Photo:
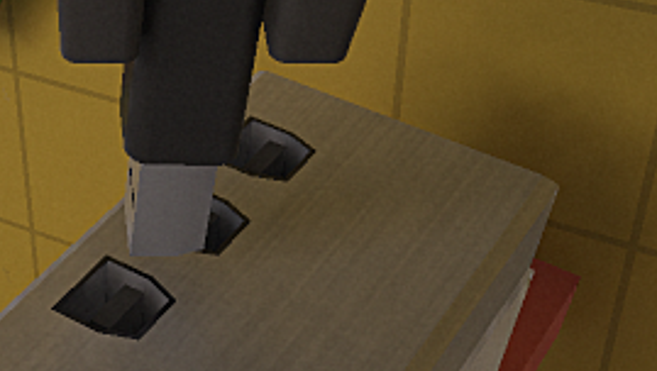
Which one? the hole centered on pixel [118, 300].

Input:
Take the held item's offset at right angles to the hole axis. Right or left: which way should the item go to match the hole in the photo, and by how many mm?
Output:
Left, 3.7 mm

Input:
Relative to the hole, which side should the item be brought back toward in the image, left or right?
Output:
Left

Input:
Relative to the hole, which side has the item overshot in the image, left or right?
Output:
Right

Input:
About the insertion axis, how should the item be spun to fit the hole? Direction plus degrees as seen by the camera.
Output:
CW 37°

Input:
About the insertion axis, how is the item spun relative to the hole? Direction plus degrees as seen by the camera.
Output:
CCW 37°

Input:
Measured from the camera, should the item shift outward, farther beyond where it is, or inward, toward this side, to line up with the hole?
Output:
Inward

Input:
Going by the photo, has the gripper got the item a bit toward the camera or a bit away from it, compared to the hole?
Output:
A bit away from the camera, 6.3 mm.

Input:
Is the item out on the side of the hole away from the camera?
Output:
Yes
